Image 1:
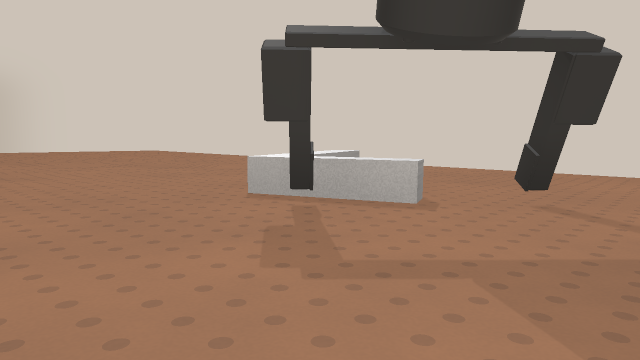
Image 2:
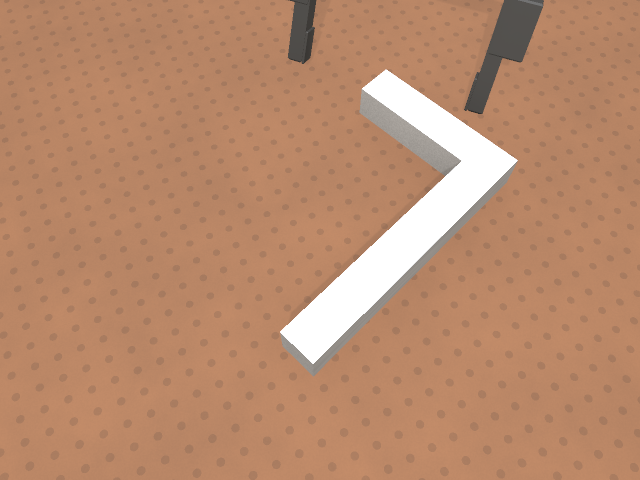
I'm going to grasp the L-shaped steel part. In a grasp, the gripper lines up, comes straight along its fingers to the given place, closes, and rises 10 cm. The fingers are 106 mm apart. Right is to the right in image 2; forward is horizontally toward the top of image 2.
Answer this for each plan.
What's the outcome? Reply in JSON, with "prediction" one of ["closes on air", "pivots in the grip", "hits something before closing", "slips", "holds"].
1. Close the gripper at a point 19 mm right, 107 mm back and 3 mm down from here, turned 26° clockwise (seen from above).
{"prediction": "holds"}
